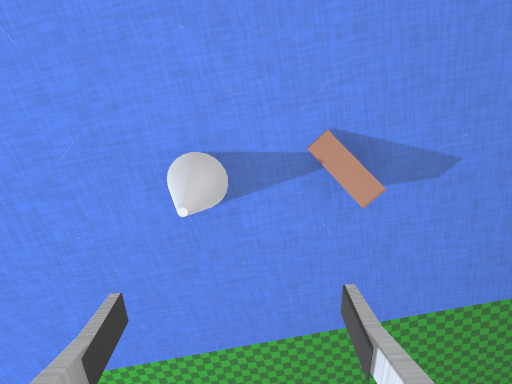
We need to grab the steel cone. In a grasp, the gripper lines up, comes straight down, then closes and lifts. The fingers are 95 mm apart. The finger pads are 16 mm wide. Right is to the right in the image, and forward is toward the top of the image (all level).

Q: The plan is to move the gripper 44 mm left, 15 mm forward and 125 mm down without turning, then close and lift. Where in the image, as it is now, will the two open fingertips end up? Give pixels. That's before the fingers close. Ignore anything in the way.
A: [128, 182] and [245, 178]

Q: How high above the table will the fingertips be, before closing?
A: 46 mm

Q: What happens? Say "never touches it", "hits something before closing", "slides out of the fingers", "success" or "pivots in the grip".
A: slides out of the fingers
